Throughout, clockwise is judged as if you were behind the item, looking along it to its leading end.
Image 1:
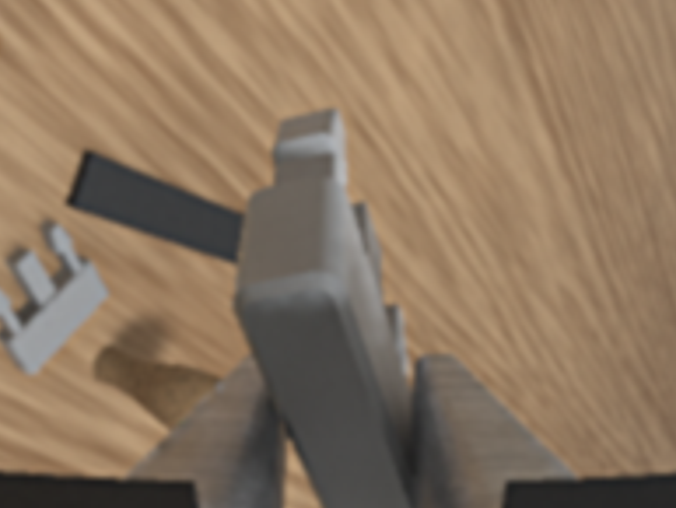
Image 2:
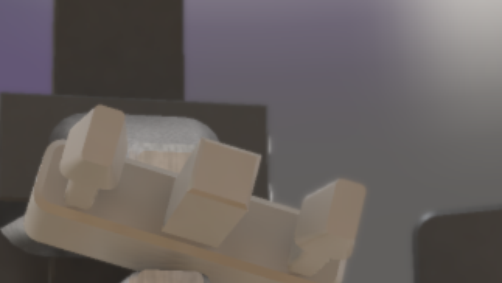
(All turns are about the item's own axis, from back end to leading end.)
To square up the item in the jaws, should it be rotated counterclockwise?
no
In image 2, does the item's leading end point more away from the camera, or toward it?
toward
